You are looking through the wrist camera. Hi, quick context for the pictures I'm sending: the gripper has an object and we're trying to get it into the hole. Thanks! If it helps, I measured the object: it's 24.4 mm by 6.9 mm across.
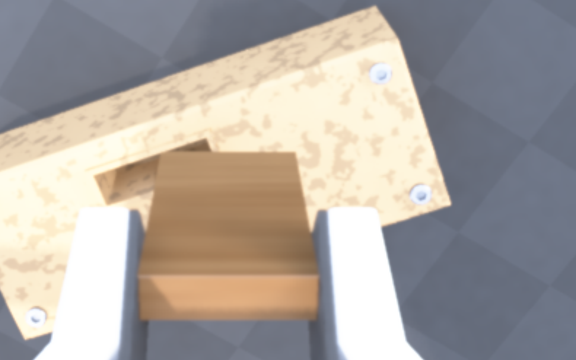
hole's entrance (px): (155, 172)
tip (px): (228, 168)
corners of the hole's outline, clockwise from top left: (92, 175), (206, 137), (219, 169), (106, 206)
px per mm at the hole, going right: 4.8
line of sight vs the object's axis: 26°
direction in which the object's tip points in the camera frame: [0.00, -0.25, 0.97]
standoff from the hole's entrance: 18.4 mm
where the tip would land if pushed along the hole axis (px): (228, 127)
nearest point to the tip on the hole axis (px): (147, 217)
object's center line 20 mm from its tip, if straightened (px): (228, 225)
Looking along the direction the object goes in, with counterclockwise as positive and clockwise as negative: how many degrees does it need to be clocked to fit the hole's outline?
20°
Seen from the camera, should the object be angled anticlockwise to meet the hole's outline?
Yes
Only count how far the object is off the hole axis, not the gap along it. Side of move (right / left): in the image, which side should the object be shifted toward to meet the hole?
Left
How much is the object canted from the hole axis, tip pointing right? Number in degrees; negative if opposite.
0
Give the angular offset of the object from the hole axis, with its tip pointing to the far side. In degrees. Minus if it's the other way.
0
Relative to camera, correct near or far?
Far
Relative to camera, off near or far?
Near
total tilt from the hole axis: 0°
